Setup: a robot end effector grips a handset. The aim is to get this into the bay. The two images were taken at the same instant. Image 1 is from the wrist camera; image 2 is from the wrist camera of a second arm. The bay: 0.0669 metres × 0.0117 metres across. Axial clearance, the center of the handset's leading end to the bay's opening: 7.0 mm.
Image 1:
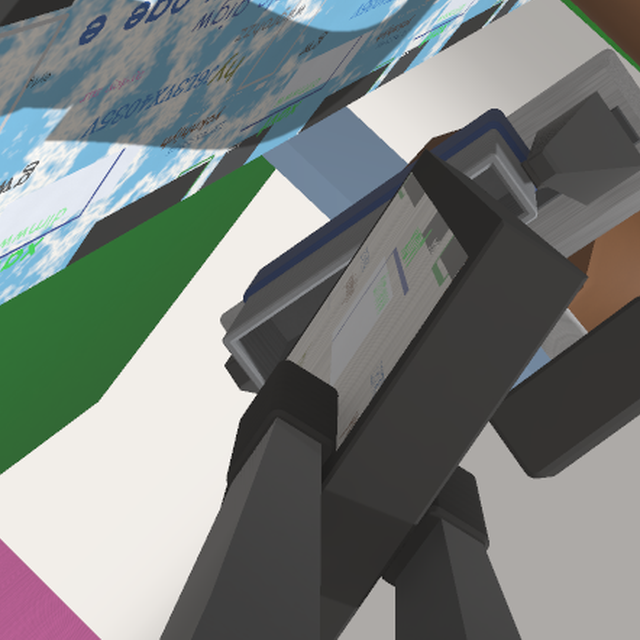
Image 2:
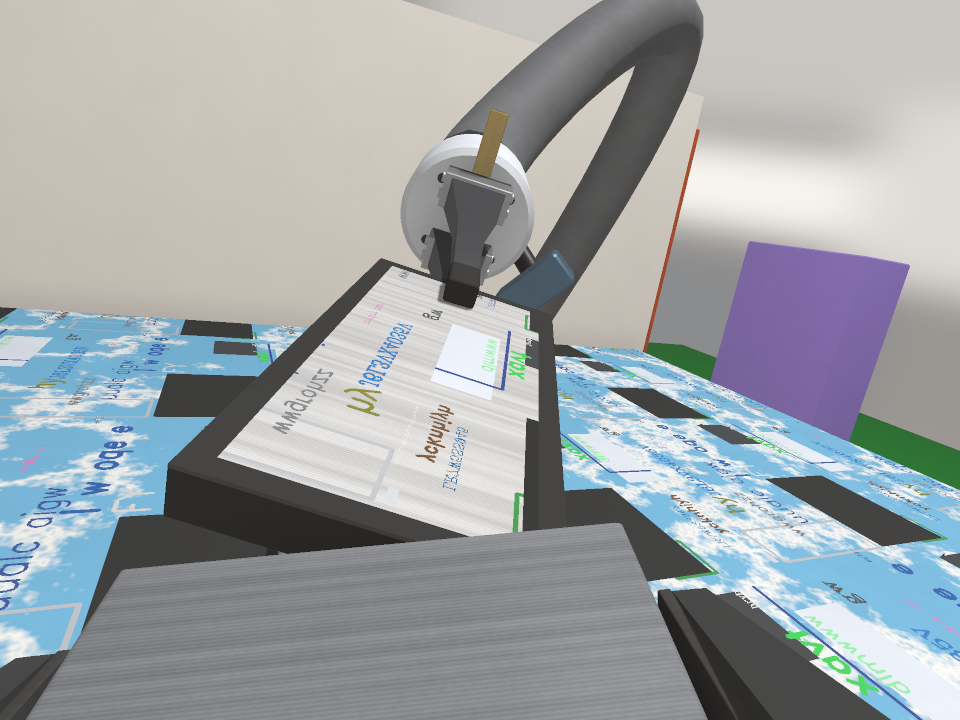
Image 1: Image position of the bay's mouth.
(375, 279)

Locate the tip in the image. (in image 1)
(357, 297)

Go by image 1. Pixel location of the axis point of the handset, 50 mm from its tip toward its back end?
(359, 348)

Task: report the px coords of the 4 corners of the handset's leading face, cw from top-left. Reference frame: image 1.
(425, 151), (466, 178), (290, 439), (250, 413)

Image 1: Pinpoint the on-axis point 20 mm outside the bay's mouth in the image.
(365, 308)

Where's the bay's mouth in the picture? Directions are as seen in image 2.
(383, 584)

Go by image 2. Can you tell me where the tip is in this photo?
(364, 553)

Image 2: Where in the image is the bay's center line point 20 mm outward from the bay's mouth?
(391, 497)

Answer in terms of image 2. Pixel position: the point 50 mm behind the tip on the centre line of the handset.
(422, 404)

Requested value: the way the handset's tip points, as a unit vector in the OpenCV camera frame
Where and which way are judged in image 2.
[-0.09, 0.41, -0.91]

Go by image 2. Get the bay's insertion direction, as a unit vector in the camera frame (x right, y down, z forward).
[0.08, 0.43, -0.90]

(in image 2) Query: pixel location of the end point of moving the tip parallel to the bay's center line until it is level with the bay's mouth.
(359, 589)

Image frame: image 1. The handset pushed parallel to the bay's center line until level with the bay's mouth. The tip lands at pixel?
(360, 287)

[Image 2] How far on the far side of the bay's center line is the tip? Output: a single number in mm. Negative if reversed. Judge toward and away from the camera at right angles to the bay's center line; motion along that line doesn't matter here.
1.1

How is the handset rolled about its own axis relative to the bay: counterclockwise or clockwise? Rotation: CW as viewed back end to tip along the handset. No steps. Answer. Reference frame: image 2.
Counterclockwise

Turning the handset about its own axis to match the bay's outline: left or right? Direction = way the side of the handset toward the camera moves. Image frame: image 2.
Left

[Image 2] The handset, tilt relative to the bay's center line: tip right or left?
Left

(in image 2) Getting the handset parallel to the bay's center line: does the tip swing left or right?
Right

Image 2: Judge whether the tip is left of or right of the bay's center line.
Left

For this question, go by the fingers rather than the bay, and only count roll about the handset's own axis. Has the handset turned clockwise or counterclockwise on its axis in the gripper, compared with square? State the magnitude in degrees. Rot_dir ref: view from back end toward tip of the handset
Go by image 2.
0°
